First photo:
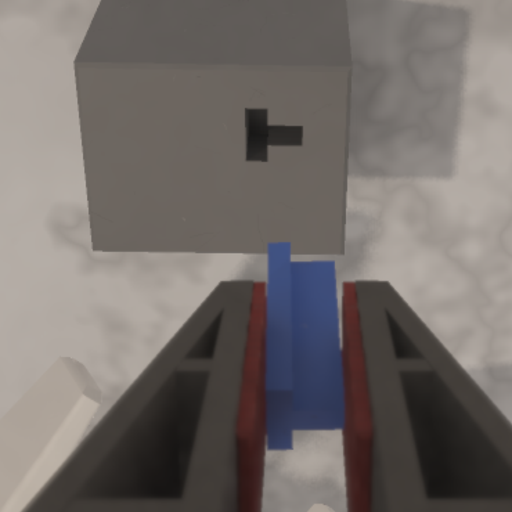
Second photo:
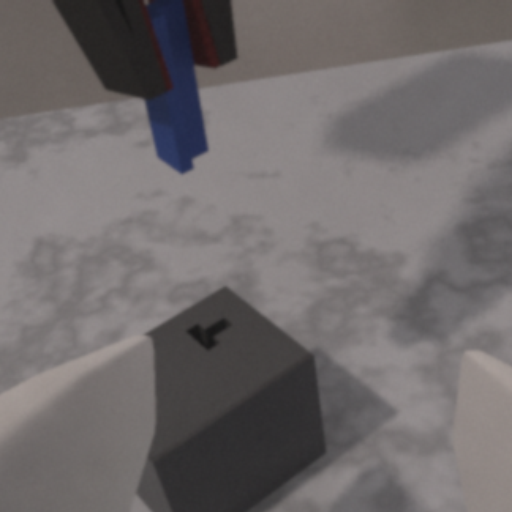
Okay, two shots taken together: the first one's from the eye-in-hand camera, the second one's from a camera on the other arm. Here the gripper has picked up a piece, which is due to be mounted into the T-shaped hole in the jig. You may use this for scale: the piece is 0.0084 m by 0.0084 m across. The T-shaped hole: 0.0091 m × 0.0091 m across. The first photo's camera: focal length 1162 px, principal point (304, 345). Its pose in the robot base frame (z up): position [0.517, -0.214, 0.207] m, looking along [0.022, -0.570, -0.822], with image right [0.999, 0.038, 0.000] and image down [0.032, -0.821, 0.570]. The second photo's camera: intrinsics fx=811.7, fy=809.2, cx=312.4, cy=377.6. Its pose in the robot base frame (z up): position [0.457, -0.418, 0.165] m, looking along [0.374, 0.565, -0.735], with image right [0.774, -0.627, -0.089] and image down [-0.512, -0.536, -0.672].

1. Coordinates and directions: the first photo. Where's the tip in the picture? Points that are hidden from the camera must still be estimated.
(301, 270)
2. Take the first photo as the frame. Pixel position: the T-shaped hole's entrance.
(274, 135)
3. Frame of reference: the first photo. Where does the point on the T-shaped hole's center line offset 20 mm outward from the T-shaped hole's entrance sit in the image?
(271, 193)
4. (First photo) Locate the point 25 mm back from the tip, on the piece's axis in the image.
(305, 394)
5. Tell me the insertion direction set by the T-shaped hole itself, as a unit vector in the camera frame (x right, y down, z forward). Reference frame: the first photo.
[0.00, -0.57, 0.82]
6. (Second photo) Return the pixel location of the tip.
(187, 157)
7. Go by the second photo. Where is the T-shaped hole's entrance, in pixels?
(212, 330)
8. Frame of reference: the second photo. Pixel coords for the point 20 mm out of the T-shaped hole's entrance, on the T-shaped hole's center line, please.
(195, 263)
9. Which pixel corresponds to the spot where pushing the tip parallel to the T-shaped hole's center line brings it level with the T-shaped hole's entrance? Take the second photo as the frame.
(224, 318)
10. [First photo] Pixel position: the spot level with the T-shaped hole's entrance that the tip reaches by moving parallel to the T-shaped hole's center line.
(302, 128)
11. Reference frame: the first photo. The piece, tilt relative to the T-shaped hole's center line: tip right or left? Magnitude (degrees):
left, 1°
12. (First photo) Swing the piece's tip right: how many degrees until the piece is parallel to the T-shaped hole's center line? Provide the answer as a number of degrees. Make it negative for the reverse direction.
1
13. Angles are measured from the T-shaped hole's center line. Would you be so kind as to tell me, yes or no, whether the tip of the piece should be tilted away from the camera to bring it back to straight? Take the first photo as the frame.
Yes
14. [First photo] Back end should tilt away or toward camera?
toward
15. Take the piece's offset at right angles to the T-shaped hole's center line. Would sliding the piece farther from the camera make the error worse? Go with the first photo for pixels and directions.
No
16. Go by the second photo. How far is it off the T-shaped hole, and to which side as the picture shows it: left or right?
3.4 mm to the right
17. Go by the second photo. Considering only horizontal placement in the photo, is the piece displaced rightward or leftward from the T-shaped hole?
It's displaced rightward.
